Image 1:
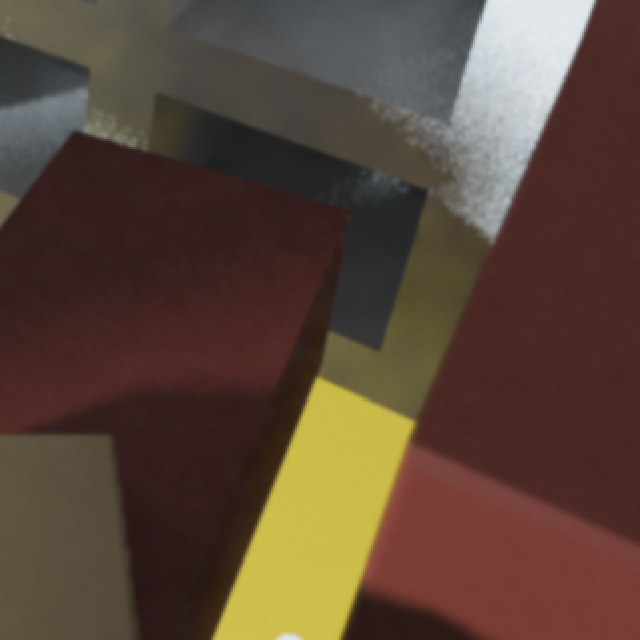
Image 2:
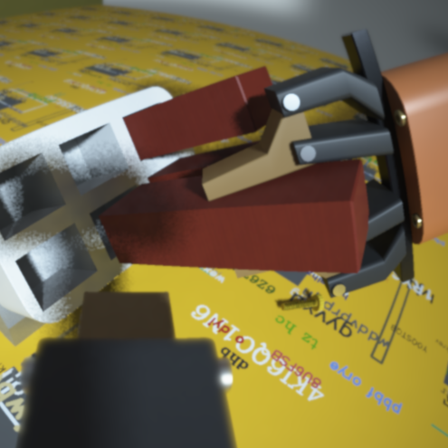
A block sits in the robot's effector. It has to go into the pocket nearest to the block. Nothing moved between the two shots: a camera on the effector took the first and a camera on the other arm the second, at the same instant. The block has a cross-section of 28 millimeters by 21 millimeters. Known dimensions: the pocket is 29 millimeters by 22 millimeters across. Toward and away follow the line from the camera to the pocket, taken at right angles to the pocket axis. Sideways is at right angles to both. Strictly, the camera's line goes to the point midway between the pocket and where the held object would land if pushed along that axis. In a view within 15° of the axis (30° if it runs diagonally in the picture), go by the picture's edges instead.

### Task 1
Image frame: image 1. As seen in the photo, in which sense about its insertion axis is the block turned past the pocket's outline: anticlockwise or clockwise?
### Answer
anticlockwise
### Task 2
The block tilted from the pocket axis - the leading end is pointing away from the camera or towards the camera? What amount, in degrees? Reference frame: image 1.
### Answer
2 degrees towards
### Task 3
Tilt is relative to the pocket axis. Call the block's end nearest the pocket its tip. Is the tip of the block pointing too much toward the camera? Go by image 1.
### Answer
Yes
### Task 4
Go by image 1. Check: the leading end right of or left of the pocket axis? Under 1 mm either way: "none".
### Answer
Left
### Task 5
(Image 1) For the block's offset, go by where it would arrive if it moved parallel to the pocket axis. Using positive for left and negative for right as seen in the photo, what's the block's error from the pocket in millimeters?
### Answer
+4.3 mm
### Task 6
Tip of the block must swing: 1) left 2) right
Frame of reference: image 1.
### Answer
2
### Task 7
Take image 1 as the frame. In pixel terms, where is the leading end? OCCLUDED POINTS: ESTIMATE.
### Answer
(200, 244)
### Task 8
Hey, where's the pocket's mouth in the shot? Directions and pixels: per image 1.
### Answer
(268, 222)
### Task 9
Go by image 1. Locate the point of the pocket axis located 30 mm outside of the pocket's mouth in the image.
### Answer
(142, 404)
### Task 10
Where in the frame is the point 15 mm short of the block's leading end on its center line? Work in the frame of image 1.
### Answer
(144, 344)
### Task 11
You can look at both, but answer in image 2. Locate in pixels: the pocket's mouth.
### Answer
(123, 221)
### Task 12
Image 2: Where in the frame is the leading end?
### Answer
(129, 222)
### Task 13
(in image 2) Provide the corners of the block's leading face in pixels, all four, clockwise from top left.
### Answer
(98, 216), (140, 185), (156, 226), (118, 261)
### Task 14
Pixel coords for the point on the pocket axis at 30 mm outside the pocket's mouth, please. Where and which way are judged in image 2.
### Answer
(175, 216)
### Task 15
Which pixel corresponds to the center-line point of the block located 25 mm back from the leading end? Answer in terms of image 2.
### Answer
(179, 219)
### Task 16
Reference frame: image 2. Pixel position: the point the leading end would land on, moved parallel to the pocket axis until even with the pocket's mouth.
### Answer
(116, 223)
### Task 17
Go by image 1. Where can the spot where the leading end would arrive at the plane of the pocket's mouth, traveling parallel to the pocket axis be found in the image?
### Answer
(233, 199)
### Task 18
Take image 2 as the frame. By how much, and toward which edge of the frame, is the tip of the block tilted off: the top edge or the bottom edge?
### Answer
2° toward the top edge
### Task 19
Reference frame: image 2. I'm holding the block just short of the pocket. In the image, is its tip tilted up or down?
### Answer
Up
